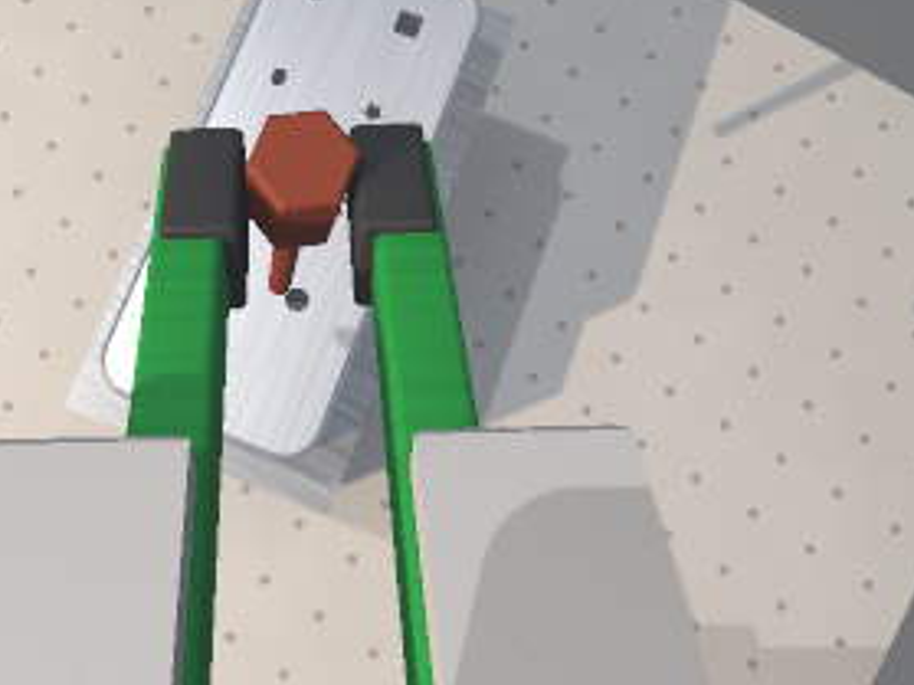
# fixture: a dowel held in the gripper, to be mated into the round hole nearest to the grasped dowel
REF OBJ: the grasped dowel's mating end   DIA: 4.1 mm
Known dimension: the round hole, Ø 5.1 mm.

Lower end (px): [279, 284]
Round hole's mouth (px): [297, 299]
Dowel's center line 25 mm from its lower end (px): [285, 252]
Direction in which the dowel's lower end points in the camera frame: [-0.06, 0.24, 0.97]
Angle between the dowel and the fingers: 62°
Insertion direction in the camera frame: [0.01, 0.20, 0.98]
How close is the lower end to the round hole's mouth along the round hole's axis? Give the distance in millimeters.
Can't tell exactly from nearly end-on: roughly 14 to 34 mm. A look from the side would help.
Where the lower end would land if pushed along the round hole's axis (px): [283, 303]
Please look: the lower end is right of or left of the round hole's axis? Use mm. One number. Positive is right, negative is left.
-2.9
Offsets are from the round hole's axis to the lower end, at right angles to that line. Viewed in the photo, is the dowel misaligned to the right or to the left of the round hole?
Left
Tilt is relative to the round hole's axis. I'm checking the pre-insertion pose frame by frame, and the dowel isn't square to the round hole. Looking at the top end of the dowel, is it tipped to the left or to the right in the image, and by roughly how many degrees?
To the right, about 4°
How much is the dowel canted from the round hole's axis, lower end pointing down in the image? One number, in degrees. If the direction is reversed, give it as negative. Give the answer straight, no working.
2
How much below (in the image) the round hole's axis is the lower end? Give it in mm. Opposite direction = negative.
0.9
